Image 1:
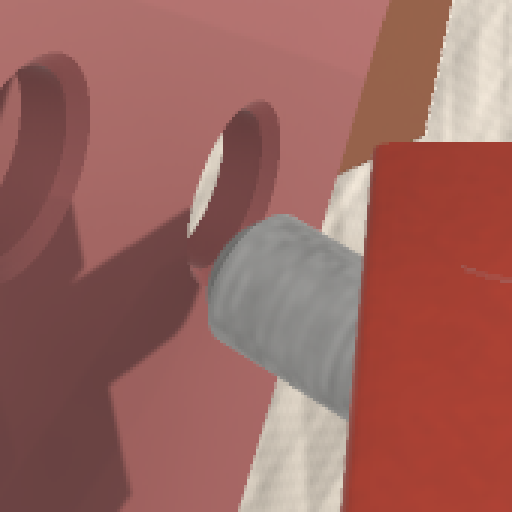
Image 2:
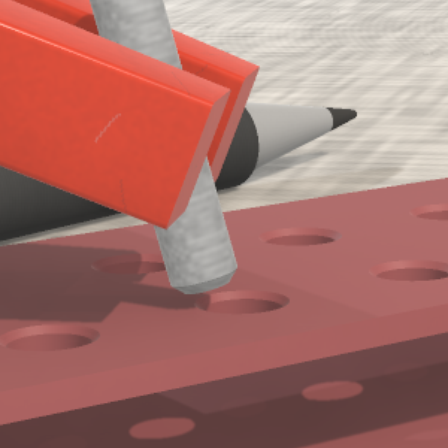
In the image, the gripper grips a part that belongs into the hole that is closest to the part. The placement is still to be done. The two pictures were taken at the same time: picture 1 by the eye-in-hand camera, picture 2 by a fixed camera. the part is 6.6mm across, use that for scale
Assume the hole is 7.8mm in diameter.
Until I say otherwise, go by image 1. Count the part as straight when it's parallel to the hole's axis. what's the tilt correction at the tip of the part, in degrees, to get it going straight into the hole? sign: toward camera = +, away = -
+10°
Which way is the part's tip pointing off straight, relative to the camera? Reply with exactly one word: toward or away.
away
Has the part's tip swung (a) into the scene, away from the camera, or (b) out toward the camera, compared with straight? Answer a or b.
a
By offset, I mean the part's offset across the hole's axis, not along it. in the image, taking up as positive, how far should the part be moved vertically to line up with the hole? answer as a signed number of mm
+3.2 mm
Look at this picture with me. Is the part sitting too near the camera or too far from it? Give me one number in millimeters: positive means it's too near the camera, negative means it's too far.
+0.9 mm
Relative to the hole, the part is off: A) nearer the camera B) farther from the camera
A
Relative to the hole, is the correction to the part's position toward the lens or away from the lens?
Away from the lens
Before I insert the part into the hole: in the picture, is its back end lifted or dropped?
Dropped
